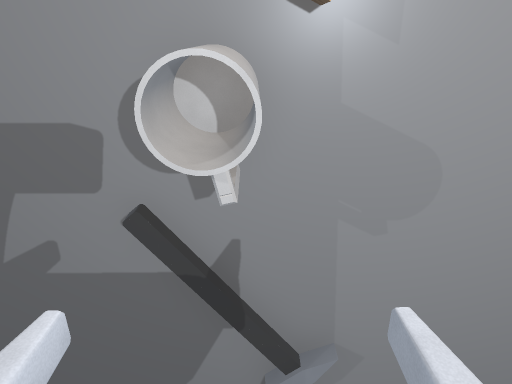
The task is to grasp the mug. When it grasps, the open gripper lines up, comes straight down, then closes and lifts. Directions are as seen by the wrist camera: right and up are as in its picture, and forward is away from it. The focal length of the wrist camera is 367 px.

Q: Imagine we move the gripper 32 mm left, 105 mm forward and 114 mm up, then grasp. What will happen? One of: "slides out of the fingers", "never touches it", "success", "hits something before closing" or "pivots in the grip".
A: success

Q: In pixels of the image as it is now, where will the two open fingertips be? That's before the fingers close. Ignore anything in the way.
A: [103, 82] and [278, 81]

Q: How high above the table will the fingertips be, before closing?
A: 71 mm
